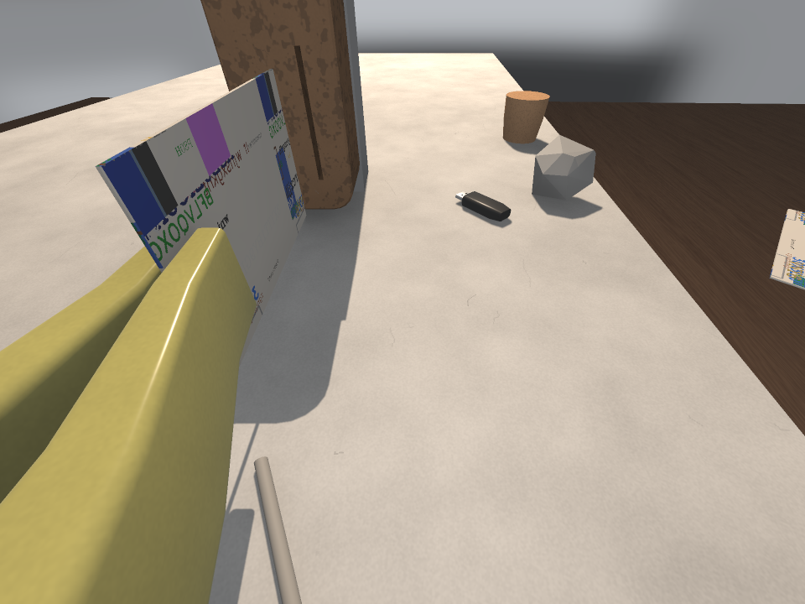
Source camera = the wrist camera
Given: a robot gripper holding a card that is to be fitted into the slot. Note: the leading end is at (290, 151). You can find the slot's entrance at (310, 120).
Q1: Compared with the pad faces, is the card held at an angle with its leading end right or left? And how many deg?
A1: 0 deg
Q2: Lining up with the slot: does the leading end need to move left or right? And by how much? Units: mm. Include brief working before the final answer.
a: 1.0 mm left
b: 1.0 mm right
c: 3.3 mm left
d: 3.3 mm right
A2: Leading end at (290, 151), slot at (310, 120)
Gap along the axis ≈ 34.0 mm
Pushed straight in, it lands at (309, 126)
Its miss has a component of 2.2 px left
Scale that way ≈ 2.17 px/mm
Offset = 2.2 / 2.17 = 1.0 mm
So: b
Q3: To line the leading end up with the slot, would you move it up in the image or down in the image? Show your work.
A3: Leading end at (290, 151), slot at (310, 120)
Gap along the axis ≈ 34.0 mm
Pushed straight in, it lands at (309, 126)
Its miss has a component of 5.7 px down in the image
Scale that way ≈ 2.4 px/mm
Offset = 5.7 / 2.4 = 2.4 mm
So: Up
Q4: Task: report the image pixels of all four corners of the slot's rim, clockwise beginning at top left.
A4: (293, 45), (299, 45), (323, 179), (318, 179)
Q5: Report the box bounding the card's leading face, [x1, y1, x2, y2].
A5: [271, 73, 305, 212]
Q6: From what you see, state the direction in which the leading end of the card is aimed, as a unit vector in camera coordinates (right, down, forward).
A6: [0.00, -0.67, 0.74]
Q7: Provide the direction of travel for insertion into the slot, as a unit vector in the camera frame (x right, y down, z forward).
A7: [0.00, -0.67, 0.74]
